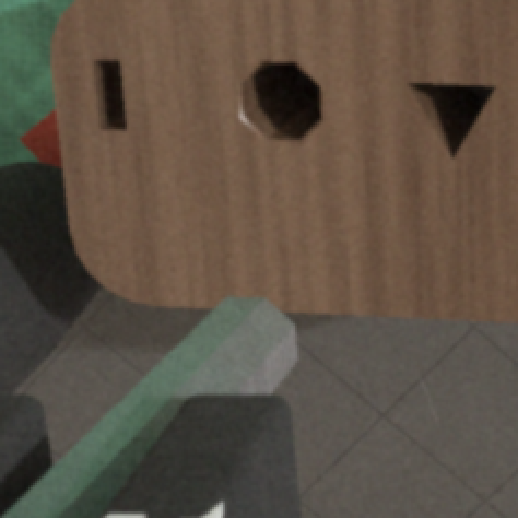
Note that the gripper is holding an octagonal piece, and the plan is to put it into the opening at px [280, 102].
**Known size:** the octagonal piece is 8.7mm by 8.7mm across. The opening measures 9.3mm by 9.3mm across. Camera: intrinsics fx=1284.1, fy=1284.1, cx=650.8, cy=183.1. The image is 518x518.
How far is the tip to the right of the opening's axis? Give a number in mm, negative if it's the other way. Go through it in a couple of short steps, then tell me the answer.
Tip at (252, 338), opening at (280, 102)
Gap along the axis ≈ 36.8 mm
Pushed straight in, it lands at (355, 209)
Its miss has a component of 66.2 px to the right
Scale that way ≈ 8.32 px/mm
Offset = 66.2 / 8.32 = 8.0 mm
Final answer: 8.0
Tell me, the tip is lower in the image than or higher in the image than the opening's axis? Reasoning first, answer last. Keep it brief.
Tip at (252, 338), opening at (280, 102)
Gap along the axis ≈ 36.8 mm
Pushed straight in, it lands at (355, 209)
Its miss has a component of 106.1 px toward the bottom of the picture
Scale that way ≈ 8.08 px/mm
Offset = 106.1 / 8.08 = 13.1 mm
Final answer: lower
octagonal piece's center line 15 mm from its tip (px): (183, 414)
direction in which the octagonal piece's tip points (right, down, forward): [0.08, -0.30, 0.95]
